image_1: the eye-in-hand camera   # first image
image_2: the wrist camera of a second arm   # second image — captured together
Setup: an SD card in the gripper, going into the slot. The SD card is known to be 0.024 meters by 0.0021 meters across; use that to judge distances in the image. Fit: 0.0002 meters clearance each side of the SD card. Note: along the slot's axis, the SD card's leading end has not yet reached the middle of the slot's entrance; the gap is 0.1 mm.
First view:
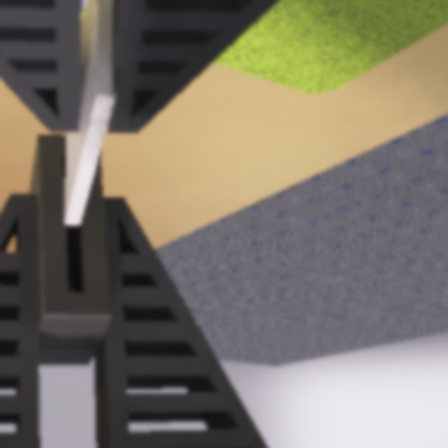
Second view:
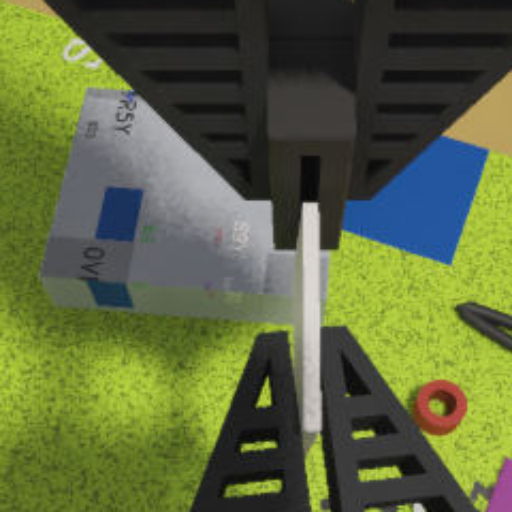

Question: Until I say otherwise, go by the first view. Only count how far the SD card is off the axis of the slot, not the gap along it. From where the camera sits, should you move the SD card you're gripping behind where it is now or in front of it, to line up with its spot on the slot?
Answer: In front
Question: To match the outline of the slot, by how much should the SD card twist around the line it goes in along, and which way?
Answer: Anticlockwise, 3.2°.
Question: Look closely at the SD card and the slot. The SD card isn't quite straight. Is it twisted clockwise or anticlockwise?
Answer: clockwise
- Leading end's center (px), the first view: (73, 159)
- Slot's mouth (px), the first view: (73, 220)
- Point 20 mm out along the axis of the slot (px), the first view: (91, 149)
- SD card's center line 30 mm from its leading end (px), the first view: (102, 29)
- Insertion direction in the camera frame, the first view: [-0.14, 0.38, 0.91]
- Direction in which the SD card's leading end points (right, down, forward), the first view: [-0.14, 0.38, 0.91]
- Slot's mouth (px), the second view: (308, 203)
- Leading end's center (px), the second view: (304, 239)
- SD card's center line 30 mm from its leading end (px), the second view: (305, 432)
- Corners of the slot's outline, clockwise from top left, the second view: (300, 156), (321, 156), (315, 241), (298, 241)
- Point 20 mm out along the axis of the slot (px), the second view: (309, 340)
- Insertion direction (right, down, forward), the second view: [0.00, -0.96, 0.29]
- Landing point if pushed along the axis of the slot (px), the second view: (304, 238)
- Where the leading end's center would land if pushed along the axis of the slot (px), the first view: (73, 159)
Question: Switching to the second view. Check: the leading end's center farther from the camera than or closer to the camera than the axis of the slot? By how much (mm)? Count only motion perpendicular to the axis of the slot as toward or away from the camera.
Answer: Farther, 11 mm
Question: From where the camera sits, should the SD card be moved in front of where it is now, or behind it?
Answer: in front
